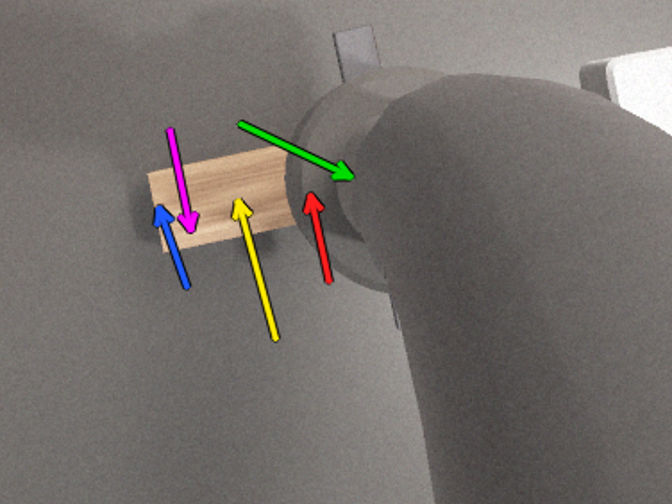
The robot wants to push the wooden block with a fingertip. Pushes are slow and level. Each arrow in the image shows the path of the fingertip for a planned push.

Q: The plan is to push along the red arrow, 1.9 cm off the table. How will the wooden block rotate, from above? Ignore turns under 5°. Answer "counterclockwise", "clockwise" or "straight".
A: counterclockwise
